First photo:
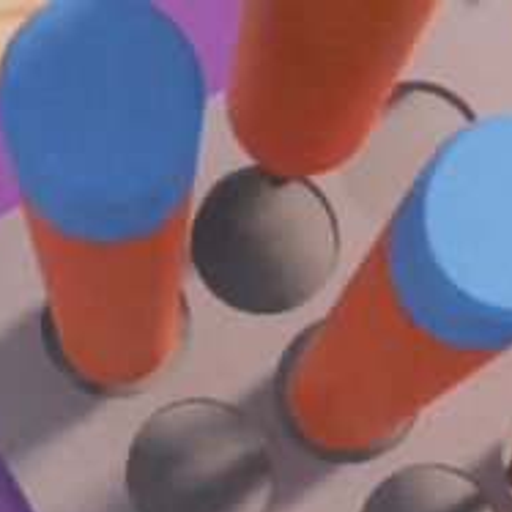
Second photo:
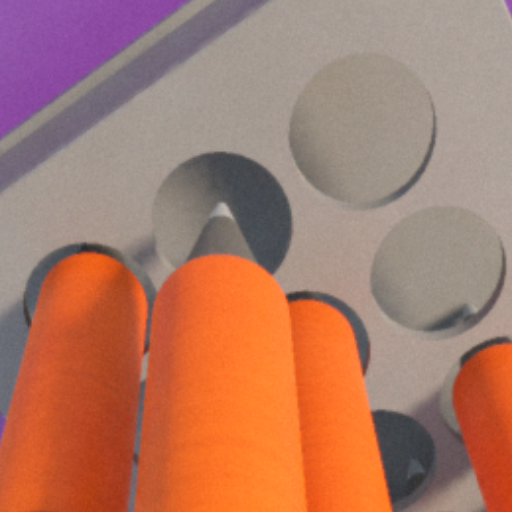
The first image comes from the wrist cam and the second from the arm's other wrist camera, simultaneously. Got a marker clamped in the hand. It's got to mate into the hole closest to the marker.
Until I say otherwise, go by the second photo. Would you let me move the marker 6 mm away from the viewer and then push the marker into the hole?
Not yet. Tilt the marker's rear end 3 degrees toward the viewer, pivoting on its leading end. Then make that move, and guide it straight in.
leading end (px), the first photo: (272, 185)
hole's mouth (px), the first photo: (264, 239)
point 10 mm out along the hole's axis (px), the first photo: (271, 220)
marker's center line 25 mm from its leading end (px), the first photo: (290, 131)
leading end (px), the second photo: (221, 208)
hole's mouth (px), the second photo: (221, 226)
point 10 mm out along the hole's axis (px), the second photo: (222, 249)
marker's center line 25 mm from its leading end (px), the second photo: (221, 280)
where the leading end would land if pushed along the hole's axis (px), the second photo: (221, 190)
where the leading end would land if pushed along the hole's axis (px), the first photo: (266, 202)
